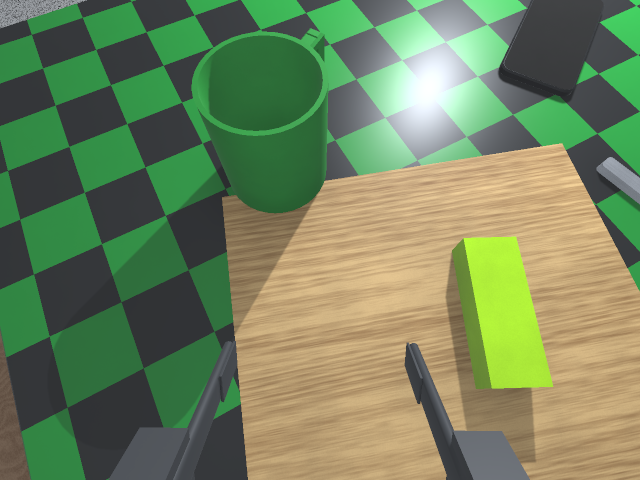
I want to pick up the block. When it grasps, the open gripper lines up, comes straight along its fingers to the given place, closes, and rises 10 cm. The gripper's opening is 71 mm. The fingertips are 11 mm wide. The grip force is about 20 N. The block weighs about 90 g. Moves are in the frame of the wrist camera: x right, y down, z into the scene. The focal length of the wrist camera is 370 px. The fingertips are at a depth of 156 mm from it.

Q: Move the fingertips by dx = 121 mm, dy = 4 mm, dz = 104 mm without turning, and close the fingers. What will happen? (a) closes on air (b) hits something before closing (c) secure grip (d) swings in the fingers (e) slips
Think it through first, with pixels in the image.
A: Open fingertips: (443, 313) and (544, 314)
Their height above the table: 13 mm
Way in: clear.
The fingers overlap it by 21 mm from their tips.
Width at the pads: 37 mm
Once gripped, the pads press on it head-on.
Weight: about 90 g
Center of mass: (496, 310)
The pads can hold that.
Answer: c
